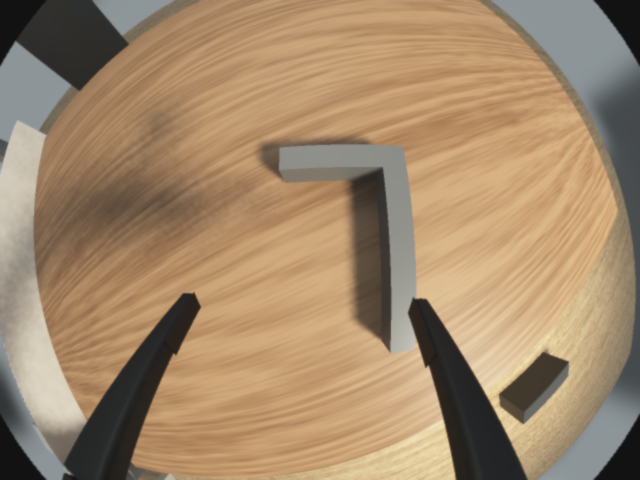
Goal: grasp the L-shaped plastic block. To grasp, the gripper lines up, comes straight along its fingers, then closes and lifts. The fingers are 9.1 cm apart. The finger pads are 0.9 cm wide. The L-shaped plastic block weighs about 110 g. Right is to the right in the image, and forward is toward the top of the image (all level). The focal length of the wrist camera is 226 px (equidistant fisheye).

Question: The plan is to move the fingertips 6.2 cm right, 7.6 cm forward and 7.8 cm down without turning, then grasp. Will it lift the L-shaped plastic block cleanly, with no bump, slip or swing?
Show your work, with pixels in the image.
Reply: Open fingertips: [333, 186] and [440, 191]
Their height above the table: 1.4 cm
Way in: clear.
The fingers overlap it by 2.1 cm from their tips.
Width at the pads: 1.9 cm
Once gripped, the pads press on it head-on.
Weight: about 110 g
Center of mass: [374, 218]
The pads can hold that.
Answer: Yes.

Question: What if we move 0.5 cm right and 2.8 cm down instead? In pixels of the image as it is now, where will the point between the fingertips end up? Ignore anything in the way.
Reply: [315, 296]

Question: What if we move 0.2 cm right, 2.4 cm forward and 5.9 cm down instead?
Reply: [311, 253]

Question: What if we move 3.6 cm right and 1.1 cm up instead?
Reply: [397, 312]

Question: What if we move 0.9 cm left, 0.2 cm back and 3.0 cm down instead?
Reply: [287, 298]

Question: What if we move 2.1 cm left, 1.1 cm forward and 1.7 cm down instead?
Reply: [259, 277]

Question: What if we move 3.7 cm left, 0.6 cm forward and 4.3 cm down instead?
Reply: [247, 280]

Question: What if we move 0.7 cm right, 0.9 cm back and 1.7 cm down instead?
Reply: [317, 318]

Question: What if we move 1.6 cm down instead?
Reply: [302, 300]
